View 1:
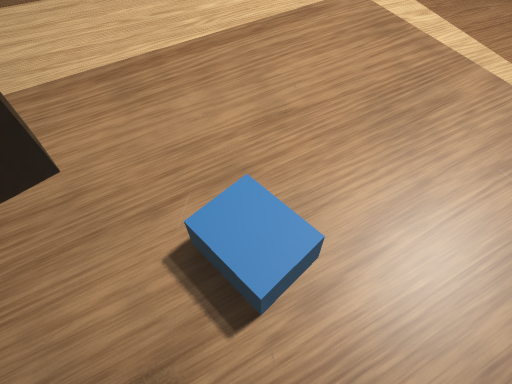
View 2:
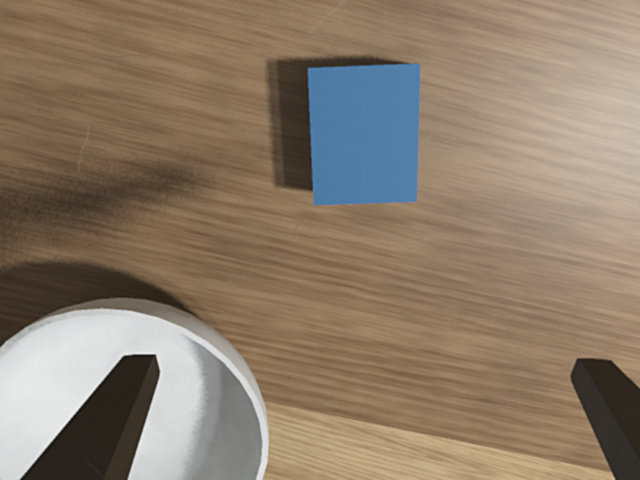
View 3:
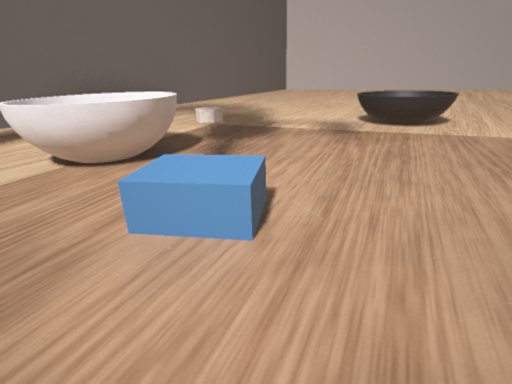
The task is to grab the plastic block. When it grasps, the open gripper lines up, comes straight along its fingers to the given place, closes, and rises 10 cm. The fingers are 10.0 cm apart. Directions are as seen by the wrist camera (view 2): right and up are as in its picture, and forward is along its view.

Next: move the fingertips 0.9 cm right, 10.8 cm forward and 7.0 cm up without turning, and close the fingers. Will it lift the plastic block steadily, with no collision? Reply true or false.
false

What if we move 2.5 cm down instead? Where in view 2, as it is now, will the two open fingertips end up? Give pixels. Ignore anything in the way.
(158, 466) and (573, 471)

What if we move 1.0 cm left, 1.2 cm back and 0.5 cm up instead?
(96, 350) and (554, 355)

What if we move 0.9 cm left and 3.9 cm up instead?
(121, 201) and (536, 203)

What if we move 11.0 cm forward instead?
(233, 305) and (454, 307)
